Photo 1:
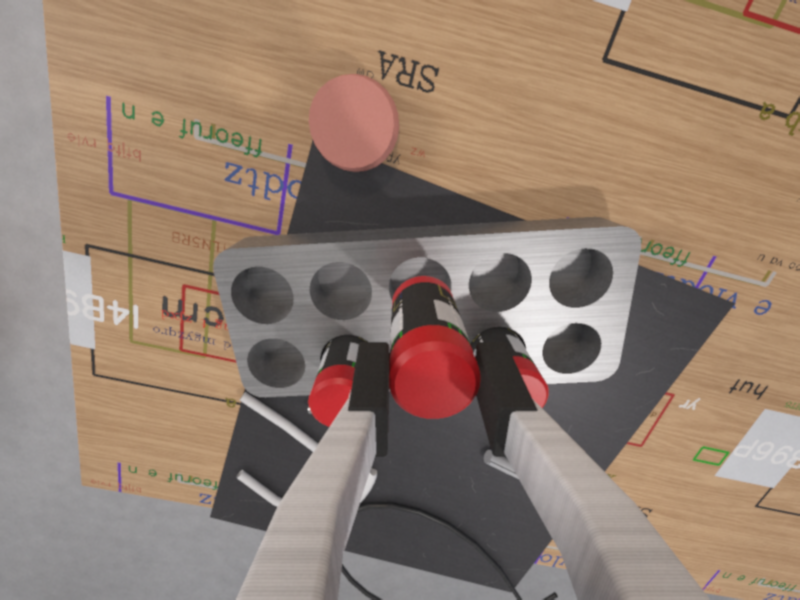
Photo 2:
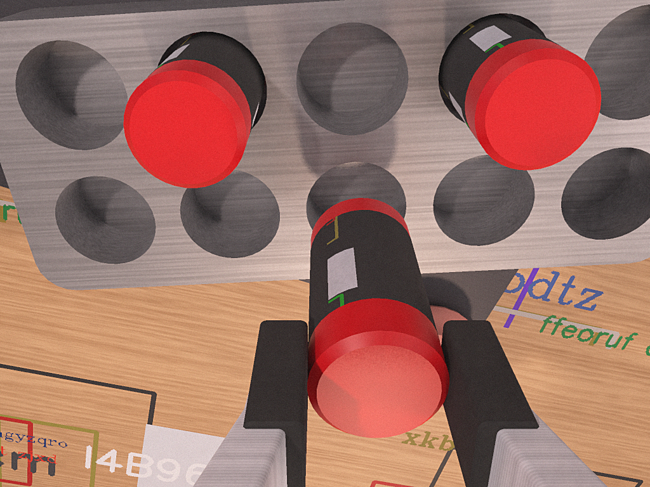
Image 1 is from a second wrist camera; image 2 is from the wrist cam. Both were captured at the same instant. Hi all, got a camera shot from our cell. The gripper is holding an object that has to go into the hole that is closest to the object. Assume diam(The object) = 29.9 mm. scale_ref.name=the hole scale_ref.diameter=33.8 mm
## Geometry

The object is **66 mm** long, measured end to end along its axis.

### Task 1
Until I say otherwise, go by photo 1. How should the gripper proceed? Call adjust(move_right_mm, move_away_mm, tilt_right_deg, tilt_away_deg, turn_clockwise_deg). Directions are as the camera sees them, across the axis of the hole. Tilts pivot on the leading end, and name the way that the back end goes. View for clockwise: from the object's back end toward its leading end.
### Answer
adjust(0.0, -0.1, 0, 0, 0)
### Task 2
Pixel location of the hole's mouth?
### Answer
(420, 287)
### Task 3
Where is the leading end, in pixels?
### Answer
(422, 304)
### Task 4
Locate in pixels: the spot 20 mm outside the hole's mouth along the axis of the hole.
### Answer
(422, 302)
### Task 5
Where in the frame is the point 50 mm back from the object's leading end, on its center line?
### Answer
(431, 359)
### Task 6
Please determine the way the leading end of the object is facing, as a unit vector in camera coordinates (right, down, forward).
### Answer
[0.00, -0.37, 0.93]
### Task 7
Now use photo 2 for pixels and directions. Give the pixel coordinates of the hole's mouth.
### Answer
(356, 208)
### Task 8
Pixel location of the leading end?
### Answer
(359, 239)
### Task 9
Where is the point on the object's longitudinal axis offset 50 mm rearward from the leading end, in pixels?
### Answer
(372, 344)
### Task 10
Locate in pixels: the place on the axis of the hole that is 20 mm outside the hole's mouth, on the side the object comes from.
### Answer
(359, 237)
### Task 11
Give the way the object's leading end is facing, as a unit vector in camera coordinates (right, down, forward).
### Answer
[0.00, -0.49, 0.87]
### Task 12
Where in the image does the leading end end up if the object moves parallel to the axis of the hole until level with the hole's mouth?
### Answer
(356, 208)
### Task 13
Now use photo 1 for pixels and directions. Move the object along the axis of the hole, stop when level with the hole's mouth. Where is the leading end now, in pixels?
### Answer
(420, 287)
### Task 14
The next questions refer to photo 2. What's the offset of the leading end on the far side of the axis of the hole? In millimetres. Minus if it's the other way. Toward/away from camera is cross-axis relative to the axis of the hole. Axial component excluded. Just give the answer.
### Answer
-0.1
